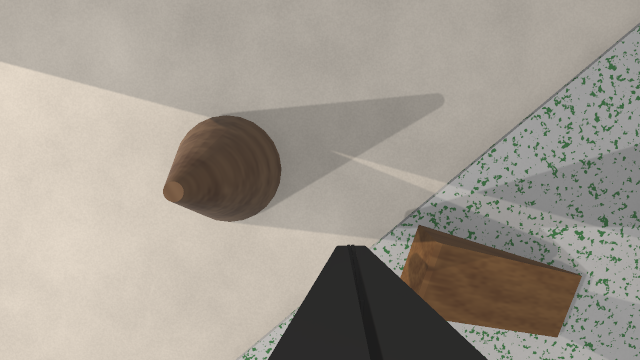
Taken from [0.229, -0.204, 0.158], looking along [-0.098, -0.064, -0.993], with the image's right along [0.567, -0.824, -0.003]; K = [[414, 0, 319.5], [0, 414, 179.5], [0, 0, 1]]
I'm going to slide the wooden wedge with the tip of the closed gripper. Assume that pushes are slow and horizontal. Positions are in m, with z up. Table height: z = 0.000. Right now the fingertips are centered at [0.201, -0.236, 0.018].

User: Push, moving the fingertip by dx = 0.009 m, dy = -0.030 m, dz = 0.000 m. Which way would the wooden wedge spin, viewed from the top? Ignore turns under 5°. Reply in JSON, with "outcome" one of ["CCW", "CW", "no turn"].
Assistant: {"outcome": "no turn"}

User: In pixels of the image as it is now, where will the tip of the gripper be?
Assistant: [436, 276]

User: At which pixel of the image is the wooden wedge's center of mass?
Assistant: [474, 281]
